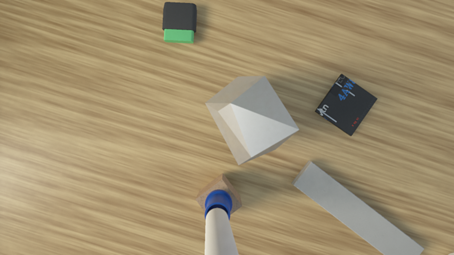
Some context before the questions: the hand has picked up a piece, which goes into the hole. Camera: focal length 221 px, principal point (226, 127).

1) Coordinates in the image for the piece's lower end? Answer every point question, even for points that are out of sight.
(216, 219)
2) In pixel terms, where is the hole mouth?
(217, 215)
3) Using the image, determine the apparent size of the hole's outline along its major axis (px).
22
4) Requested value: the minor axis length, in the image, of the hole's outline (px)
22
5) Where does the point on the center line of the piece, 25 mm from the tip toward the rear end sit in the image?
(218, 233)
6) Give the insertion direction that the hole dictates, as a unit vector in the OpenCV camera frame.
[0.00, 0.00, 1.00]
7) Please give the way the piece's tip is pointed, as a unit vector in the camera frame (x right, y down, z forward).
[-0.09, 0.08, 0.99]
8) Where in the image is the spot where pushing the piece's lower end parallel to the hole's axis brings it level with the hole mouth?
(217, 215)
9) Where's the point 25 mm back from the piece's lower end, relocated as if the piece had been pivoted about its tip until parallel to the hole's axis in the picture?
(215, 236)
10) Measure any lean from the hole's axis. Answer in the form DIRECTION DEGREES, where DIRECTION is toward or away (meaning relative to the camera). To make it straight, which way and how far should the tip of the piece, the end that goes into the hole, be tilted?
toward 5.4
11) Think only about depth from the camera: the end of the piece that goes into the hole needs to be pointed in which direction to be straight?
Toward the camera
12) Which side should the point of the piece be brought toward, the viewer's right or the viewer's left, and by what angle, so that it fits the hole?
The viewer's right, 4.4°
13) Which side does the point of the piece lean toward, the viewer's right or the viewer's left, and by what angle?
The viewer's left, 4.4°
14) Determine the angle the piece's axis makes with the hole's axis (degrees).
6.9
